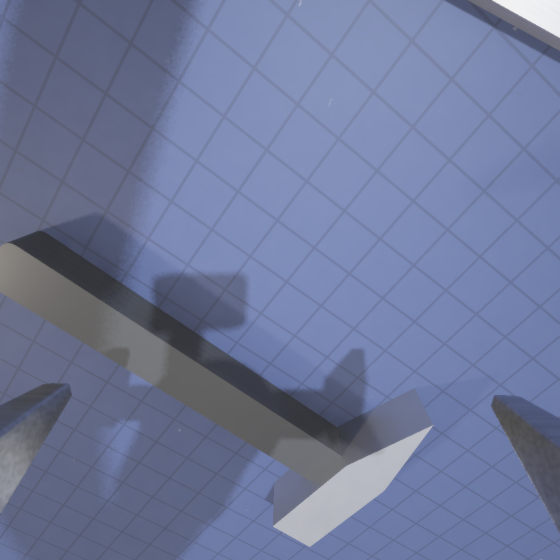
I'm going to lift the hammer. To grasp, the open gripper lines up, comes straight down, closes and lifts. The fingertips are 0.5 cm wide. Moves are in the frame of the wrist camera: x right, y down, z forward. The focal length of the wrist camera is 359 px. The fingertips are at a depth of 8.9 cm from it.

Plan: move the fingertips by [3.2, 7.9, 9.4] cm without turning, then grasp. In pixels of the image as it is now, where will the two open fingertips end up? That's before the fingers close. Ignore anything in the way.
[241, 487] and [446, 493]

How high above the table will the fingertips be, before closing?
3.0 cm

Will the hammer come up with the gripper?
No

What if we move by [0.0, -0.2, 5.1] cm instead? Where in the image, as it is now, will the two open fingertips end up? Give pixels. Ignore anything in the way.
[146, 343] and [414, 350]

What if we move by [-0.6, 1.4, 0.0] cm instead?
[45, 447] and [467, 459]
